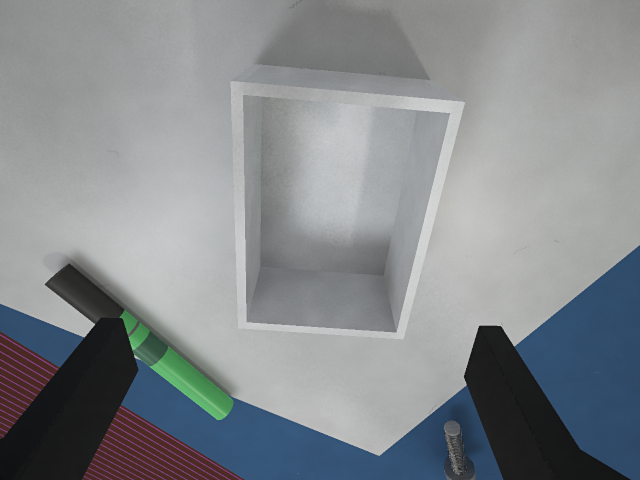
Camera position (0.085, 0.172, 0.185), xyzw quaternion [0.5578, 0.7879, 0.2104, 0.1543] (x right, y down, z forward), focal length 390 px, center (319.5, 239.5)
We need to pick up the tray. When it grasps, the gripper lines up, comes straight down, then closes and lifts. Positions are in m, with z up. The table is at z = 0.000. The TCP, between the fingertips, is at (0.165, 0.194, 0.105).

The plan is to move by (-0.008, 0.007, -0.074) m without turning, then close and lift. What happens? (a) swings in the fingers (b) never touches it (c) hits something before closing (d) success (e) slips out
d
